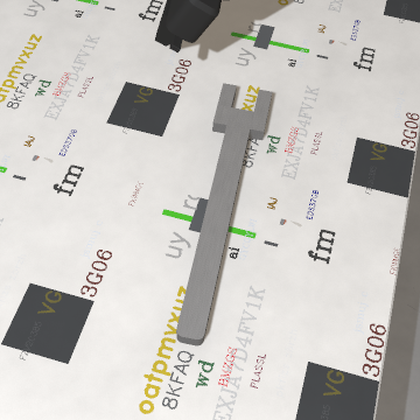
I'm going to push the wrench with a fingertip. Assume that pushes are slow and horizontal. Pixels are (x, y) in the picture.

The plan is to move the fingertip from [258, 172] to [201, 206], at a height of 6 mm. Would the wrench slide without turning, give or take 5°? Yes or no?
Yes

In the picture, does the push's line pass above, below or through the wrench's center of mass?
Through it

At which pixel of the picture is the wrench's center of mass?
[224, 190]

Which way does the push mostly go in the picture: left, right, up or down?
left
